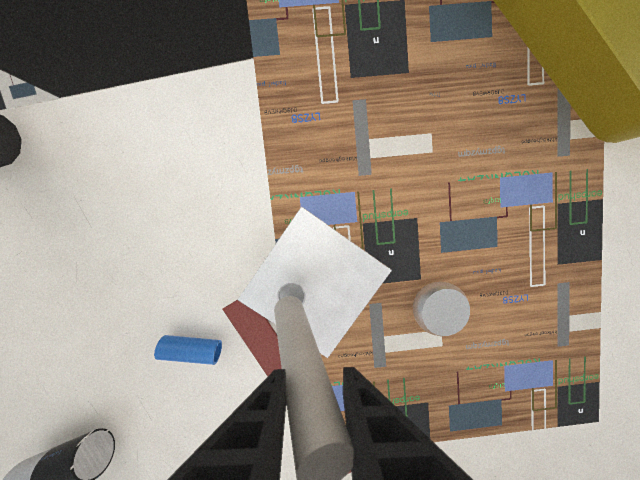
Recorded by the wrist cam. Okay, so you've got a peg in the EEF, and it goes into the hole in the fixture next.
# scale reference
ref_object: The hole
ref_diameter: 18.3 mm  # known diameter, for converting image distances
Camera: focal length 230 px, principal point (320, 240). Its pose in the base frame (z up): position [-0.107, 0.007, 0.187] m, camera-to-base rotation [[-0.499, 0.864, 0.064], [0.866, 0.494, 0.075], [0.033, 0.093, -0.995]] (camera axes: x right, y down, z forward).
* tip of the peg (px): (288, 309)
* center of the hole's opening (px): (291, 296)
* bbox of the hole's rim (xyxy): [278, 284, 304, 309]
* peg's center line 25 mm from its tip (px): (294, 334)
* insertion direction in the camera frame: [-0.03, -0.09, 1.00]
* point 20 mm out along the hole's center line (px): (288, 307)
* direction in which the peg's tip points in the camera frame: [-0.26, -0.26, 0.93]
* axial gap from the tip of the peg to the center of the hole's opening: 18.2 mm
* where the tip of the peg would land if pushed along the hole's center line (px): (291, 298)
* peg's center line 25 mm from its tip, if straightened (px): (283, 327)
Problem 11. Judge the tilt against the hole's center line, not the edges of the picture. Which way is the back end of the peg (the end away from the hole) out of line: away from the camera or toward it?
Away from the camera
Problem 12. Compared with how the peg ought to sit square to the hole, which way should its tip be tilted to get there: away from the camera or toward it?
Away from the camera
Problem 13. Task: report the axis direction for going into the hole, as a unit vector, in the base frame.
[0.00, 0.00, -1.00]
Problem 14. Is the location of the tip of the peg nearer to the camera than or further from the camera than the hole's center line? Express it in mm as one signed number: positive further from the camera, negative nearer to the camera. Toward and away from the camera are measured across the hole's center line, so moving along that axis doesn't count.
1.4
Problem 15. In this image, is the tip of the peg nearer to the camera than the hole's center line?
no
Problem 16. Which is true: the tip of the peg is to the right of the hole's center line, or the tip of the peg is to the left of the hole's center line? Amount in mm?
0.4 mm right
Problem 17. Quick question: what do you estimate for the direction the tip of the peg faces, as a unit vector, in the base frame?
[-0.04, -0.29, -0.96]
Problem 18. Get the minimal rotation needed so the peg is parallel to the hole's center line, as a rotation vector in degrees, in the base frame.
[17, -2, 0]
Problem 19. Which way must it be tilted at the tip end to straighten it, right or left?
right
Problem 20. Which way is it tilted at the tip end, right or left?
left
